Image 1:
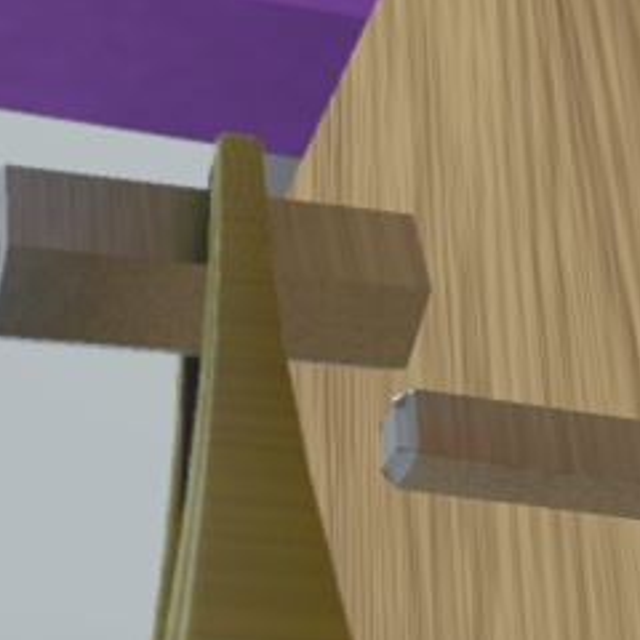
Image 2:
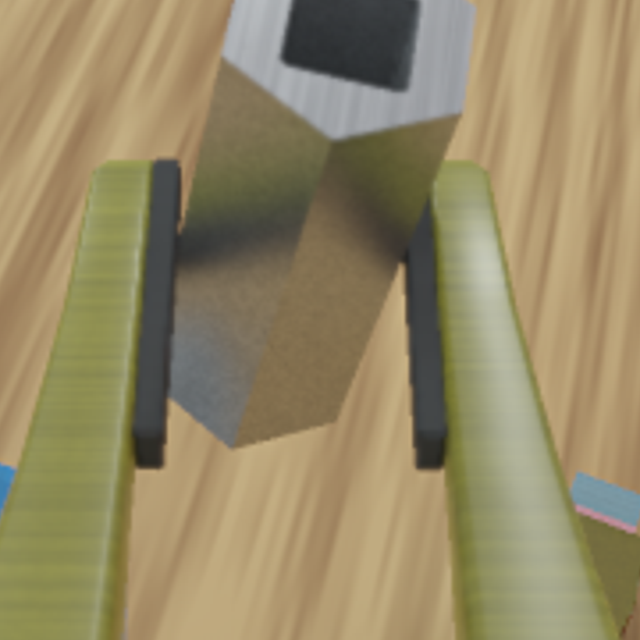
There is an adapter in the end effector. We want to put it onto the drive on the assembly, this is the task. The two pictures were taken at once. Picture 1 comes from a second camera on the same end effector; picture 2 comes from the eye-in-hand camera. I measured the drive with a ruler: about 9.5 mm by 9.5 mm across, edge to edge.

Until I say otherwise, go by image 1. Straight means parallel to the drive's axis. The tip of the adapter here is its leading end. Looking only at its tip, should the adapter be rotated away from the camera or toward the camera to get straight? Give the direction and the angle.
Toward the camera, 10°

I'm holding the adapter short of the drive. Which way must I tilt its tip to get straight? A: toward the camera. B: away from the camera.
A

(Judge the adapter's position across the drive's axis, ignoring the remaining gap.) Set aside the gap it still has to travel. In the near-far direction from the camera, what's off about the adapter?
It's too near the camera.

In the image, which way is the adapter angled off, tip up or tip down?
Tip up

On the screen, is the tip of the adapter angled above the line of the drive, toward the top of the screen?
Yes

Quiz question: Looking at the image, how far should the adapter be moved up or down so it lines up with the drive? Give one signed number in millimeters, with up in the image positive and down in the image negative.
-17 mm
